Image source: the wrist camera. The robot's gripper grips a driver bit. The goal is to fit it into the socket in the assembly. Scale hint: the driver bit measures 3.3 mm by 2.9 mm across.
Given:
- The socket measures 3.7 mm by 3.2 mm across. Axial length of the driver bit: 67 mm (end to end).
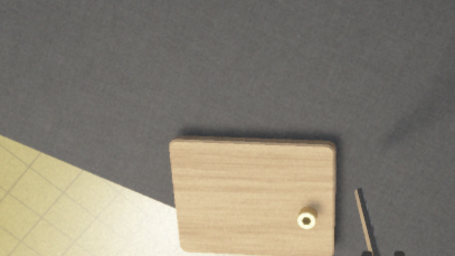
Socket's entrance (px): [306, 221]
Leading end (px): [358, 191]
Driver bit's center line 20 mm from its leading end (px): [366, 220]
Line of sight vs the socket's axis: 31.4 deg
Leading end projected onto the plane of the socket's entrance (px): [359, 182]
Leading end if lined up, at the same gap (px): [303, 231]

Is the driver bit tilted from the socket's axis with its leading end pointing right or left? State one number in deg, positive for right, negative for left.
-9.4

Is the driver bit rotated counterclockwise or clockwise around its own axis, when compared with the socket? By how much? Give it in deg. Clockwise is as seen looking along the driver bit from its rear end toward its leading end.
Hard to tell from this view: probably between 23.0 deg clockwise and 12.0 deg counterclockwise. I'd look again from closer, or from another side.

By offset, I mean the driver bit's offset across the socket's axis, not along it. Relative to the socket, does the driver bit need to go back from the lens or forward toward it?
Back from the lens, 20.5 mm.

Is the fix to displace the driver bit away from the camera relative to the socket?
Yes
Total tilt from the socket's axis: 9.5 deg
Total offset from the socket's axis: 26.5 mm
